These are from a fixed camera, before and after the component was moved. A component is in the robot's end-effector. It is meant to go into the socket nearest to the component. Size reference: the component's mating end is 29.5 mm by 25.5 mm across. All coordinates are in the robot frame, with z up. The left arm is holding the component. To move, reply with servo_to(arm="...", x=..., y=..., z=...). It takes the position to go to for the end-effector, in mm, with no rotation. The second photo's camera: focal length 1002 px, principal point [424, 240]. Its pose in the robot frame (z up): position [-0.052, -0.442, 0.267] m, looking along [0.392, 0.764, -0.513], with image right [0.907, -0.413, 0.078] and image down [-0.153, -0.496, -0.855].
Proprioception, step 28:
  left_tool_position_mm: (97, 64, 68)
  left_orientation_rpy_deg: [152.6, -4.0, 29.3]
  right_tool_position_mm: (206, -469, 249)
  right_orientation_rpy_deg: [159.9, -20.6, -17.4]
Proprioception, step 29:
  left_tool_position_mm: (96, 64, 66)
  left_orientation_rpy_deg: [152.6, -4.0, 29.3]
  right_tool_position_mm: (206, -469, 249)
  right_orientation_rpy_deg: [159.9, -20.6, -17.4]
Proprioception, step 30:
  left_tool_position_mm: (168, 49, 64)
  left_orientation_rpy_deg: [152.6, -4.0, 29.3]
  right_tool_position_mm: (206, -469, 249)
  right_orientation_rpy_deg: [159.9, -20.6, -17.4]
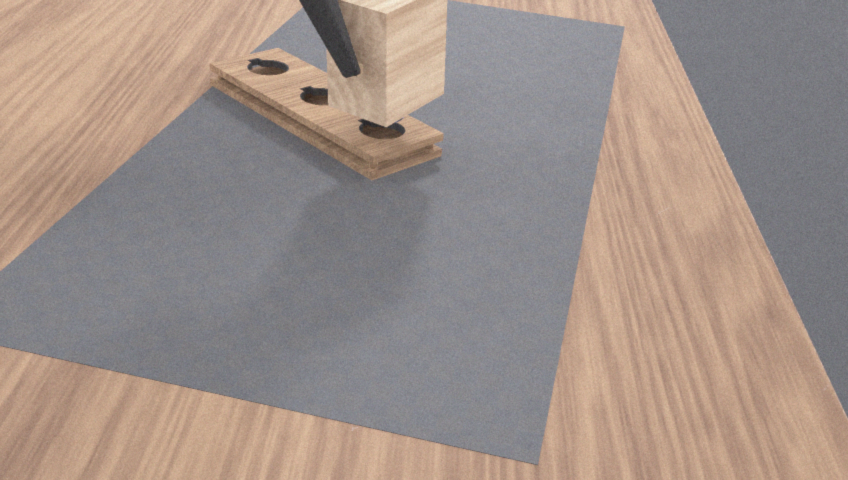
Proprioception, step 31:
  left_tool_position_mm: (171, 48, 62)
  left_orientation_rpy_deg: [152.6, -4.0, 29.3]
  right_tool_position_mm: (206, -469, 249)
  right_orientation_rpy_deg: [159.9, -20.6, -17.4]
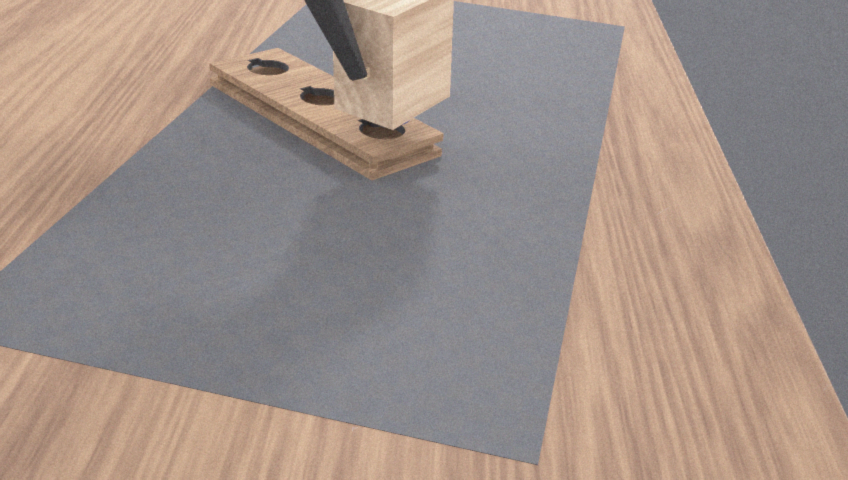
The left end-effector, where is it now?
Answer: (171, 48, 62)
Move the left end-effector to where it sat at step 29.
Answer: servo_to(arm="left", x=96, y=64, z=66)
